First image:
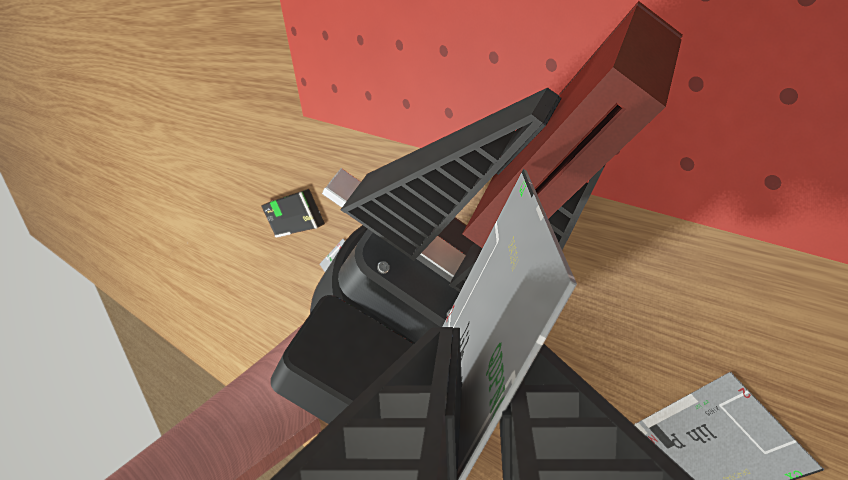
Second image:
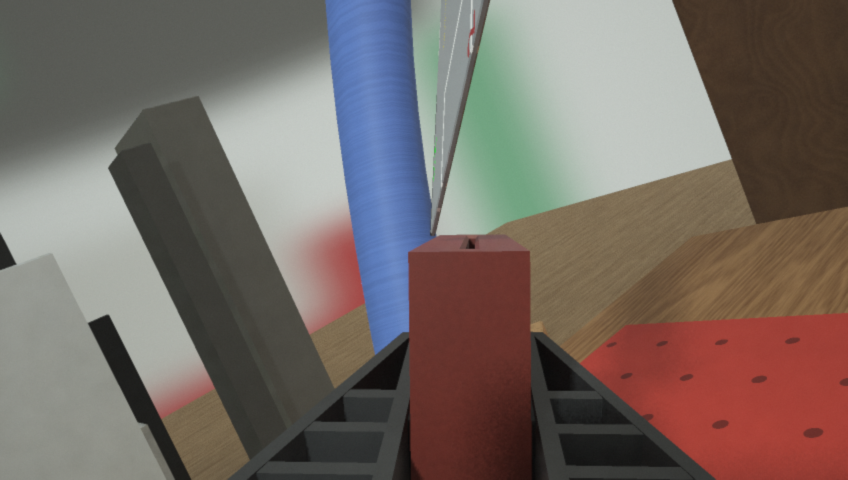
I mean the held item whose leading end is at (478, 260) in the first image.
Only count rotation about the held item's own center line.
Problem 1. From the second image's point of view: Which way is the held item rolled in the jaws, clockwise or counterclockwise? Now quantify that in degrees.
27° counterclockwise

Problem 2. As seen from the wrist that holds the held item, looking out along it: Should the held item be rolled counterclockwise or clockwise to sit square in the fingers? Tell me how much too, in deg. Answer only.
27° counterclockwise
